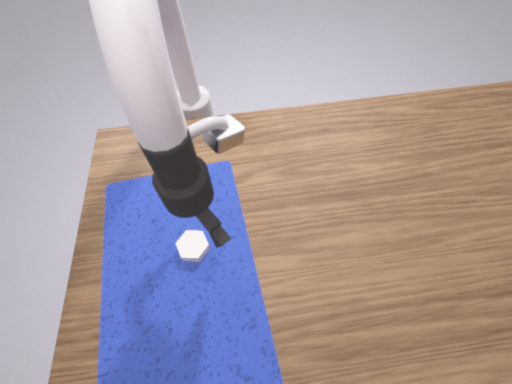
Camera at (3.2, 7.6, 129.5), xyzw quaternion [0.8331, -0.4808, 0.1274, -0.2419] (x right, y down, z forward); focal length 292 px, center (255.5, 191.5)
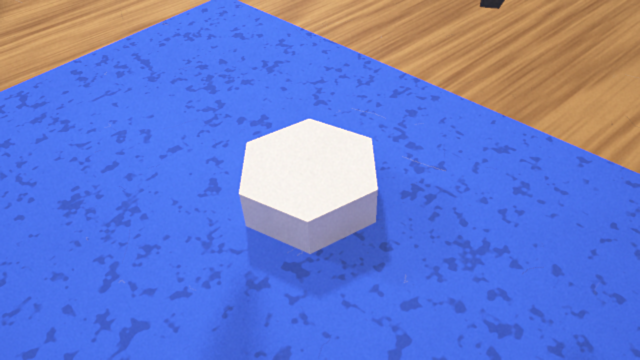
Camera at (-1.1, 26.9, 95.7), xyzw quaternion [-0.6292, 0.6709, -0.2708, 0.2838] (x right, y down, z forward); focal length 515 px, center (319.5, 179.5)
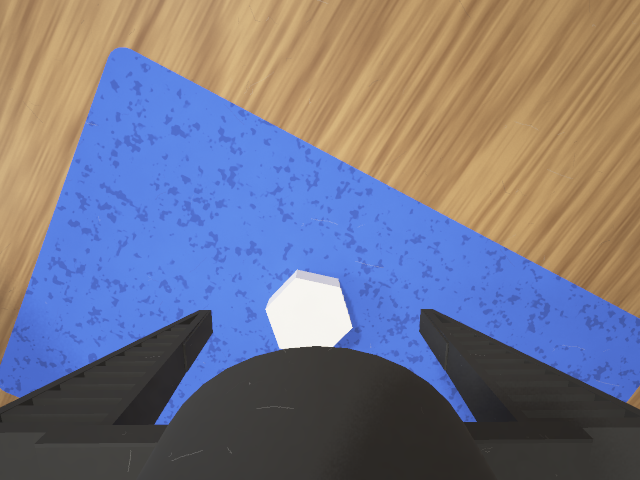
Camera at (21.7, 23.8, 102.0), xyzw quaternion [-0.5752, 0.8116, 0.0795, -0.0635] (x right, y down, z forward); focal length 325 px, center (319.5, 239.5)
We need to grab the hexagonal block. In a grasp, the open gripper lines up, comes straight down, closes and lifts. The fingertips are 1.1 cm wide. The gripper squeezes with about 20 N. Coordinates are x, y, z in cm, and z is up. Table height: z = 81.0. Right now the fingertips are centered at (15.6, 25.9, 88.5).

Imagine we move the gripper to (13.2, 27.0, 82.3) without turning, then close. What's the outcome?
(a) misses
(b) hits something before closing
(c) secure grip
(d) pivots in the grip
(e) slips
c

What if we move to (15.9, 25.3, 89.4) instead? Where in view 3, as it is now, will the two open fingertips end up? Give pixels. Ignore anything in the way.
(216, 319) and (438, 317)

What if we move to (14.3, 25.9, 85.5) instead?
(239, 317) and (408, 316)

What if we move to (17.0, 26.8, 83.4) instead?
(215, 266) and (372, 266)

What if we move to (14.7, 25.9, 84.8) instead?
(238, 305) and (403, 304)
